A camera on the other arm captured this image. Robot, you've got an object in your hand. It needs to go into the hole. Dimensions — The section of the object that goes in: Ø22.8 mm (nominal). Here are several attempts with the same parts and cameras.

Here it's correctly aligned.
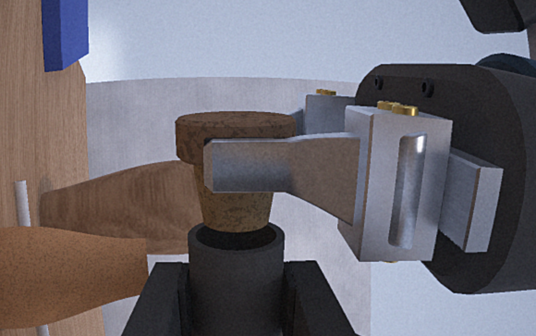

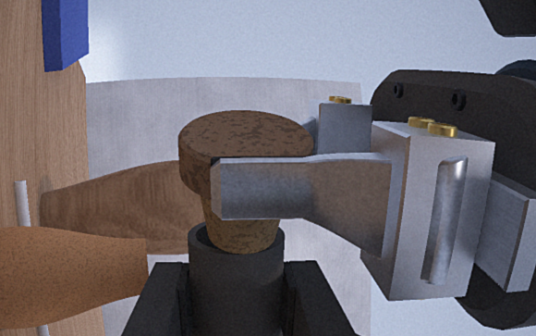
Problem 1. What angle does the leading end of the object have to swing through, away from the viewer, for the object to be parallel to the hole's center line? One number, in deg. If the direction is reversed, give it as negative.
-16
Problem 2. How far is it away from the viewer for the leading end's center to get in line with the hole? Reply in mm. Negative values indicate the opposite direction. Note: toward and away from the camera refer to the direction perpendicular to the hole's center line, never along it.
5.2
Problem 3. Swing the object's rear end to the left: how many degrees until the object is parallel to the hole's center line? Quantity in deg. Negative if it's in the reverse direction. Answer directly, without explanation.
2
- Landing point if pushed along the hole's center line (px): [241, 240]

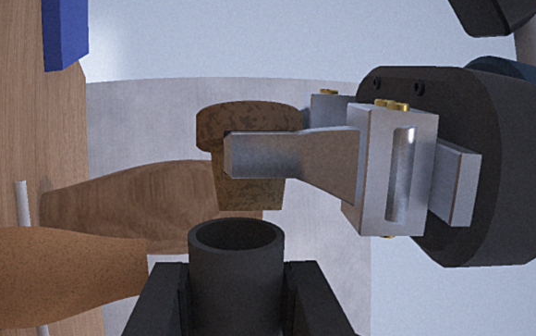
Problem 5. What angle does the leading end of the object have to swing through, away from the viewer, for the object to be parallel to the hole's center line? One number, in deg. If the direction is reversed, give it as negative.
18
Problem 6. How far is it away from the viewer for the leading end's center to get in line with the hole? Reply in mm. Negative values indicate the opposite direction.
-6.0
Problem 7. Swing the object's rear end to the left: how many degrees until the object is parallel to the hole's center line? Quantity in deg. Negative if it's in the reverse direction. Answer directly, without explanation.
-1
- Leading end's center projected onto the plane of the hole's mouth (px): [250, 226]

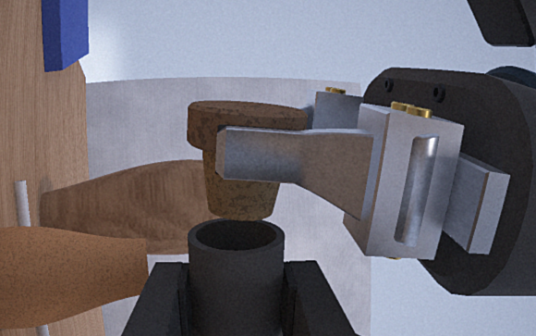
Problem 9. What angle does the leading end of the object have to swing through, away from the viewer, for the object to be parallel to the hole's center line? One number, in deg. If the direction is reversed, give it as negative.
-1
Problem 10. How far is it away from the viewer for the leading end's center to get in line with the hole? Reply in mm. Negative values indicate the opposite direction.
-1.8
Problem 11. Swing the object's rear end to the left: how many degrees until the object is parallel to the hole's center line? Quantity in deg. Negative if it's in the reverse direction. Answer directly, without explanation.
4
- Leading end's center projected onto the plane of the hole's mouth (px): [240, 231]

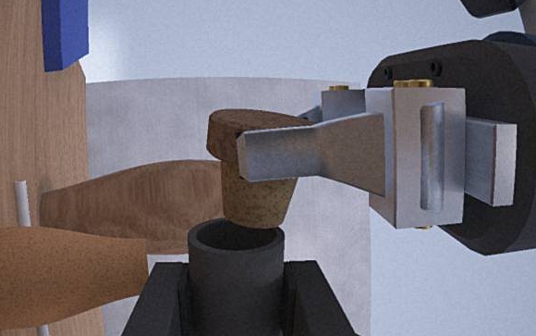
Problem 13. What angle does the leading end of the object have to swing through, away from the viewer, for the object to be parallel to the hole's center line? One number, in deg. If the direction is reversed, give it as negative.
-4
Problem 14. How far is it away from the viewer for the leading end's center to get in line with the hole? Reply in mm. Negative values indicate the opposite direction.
-7.1
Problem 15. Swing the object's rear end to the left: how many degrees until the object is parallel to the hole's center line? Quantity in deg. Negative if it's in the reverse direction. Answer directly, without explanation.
7
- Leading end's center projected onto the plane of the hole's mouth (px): [253, 224]

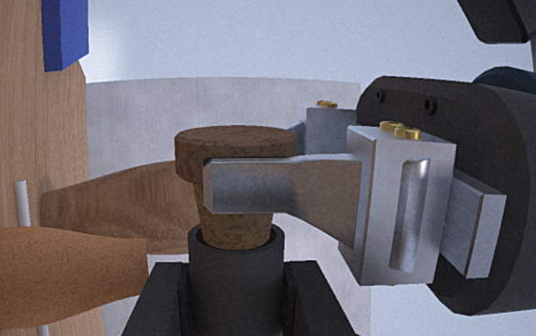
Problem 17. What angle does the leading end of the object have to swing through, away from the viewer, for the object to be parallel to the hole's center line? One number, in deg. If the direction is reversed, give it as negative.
0
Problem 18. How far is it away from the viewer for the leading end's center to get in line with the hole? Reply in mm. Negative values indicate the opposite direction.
2.3
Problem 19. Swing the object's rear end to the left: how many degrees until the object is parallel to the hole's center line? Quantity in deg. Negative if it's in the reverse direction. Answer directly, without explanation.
0
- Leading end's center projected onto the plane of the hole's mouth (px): [236, 236]

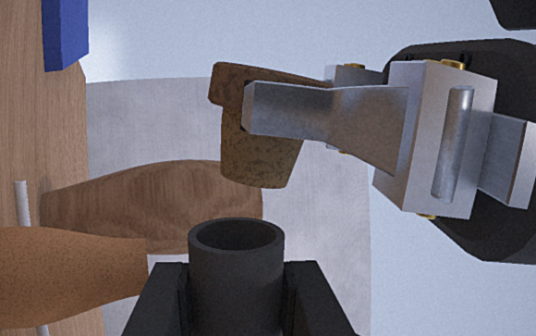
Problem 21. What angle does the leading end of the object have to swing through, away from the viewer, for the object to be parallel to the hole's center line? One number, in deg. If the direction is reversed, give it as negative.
0
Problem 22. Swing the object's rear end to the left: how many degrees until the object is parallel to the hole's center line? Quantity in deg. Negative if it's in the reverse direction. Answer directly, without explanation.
11
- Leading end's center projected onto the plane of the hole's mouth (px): [252, 233]

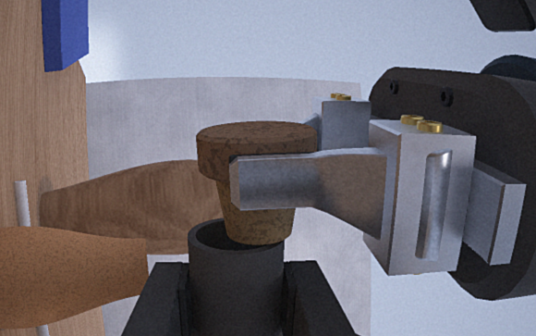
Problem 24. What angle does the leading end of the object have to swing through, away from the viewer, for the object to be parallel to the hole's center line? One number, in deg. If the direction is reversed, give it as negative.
-1
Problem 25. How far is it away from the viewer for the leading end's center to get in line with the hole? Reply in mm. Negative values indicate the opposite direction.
0.1
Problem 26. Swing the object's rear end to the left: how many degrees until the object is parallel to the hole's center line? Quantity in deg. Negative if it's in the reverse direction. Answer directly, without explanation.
-3
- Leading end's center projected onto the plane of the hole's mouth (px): [259, 234]
